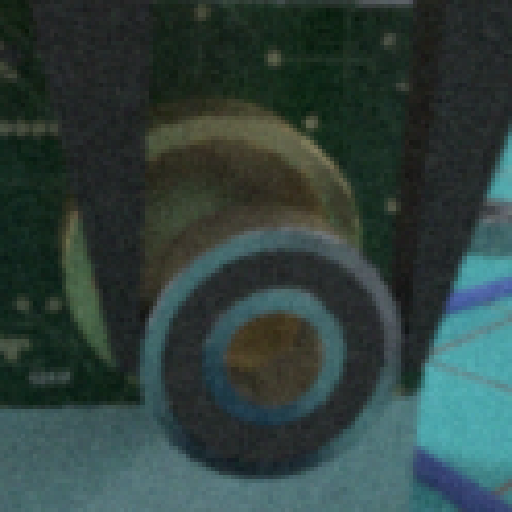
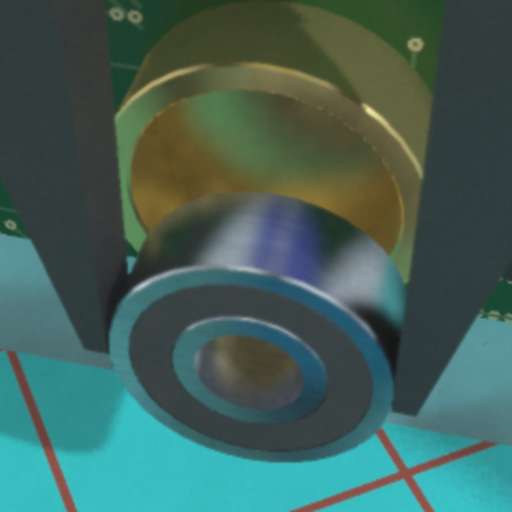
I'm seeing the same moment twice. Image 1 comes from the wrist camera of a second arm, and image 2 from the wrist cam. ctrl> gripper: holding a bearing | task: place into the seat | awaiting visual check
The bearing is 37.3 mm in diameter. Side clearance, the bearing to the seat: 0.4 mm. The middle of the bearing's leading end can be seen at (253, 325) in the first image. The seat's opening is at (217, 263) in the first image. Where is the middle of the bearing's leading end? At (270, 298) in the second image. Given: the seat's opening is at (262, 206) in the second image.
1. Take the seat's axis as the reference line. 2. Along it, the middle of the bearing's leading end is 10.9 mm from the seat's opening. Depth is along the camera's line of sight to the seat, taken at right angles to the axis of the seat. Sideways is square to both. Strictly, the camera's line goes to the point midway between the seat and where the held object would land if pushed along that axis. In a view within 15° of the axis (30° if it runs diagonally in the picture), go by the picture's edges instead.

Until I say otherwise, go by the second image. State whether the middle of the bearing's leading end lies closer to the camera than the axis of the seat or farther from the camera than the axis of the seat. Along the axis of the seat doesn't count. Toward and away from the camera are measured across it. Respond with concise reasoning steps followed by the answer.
The second image: leading end at (270, 298), seat at (262, 206)
The first image: leading end at (253, 325), seat at (217, 263)
Let g be the gap along the axis, d the offset away from the second image's camera, and s the offset to the right in the second image
s ≈ 5.0 mm
In the second image it looks 11.2 mm out along the axis: 0.69 g + 0.72 d - 0.02 s = 11.2
In the first image it looks 0.0 mm across the axis (right is positive): -0.69 d + 0.72 s = 0.0
Solving: g = 10.9 mm, d = 5.2 mm
Answer: farther
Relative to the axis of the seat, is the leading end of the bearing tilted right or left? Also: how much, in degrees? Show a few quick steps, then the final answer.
Leading end at (270, 298)
10 mm back along its center line: (254, 353)
If it were straight, that would be at (253, 352)
The difference has a component of 1.5 px right
At about 7.79 px/mm, that's 1.5 / 7.79 = 0.2 mm
Its tail end leans asin(0.2 / 10) = 1° that way, so its leading end points left
Answer: 1° left
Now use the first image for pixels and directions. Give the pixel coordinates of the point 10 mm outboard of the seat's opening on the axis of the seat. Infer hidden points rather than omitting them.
(229, 283)
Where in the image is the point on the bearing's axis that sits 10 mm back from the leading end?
(269, 349)
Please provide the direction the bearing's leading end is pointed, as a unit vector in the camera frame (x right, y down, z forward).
[-0.21, -0.30, 0.93]
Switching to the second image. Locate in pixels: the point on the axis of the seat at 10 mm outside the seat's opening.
(244, 255)
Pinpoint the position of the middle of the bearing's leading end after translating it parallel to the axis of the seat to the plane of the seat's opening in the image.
(287, 243)
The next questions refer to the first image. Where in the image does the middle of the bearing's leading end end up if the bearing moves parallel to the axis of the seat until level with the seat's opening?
(239, 300)
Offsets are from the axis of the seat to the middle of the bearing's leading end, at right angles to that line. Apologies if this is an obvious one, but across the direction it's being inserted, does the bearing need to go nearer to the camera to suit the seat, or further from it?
nearer
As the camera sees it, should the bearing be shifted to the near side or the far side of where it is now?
the near side
